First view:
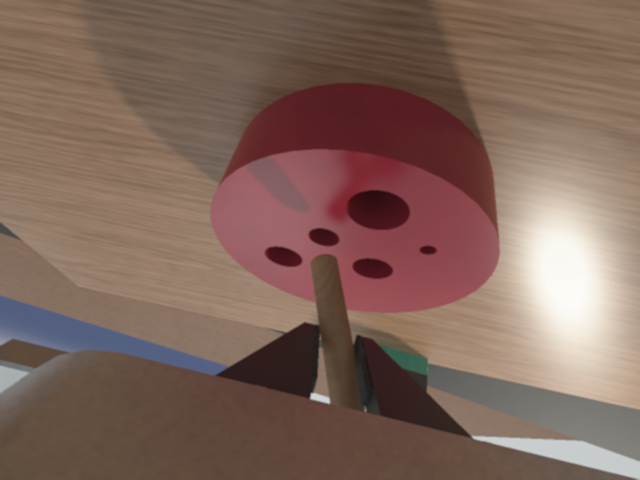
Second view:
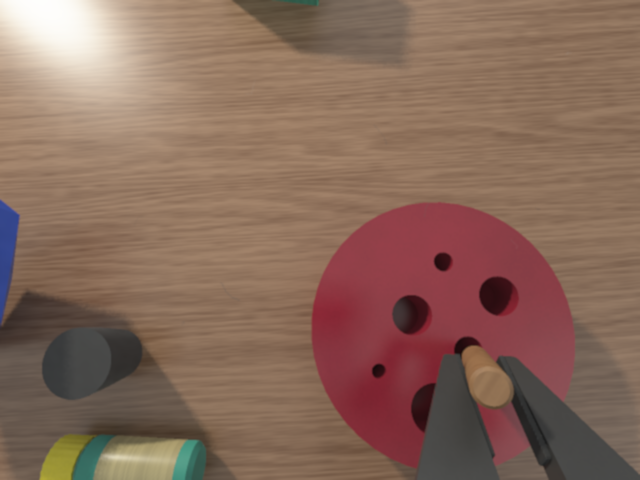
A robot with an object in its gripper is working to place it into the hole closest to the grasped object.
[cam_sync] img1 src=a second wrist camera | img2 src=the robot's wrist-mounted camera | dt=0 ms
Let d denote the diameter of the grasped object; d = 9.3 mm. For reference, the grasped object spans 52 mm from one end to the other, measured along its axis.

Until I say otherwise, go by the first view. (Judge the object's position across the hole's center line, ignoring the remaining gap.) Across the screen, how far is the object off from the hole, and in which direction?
2 mm to the right

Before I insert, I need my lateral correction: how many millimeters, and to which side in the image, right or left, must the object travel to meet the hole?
2 mm, left

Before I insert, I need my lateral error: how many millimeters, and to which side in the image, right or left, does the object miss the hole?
2 mm, right

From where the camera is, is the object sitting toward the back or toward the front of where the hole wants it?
front

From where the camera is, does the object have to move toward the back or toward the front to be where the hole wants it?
back

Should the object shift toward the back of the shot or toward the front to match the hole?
Toward the back

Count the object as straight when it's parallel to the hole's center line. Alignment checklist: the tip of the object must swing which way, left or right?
right

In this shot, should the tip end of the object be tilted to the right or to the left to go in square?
It should be tilted to the right.

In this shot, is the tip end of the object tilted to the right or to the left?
It's tilted to the left.
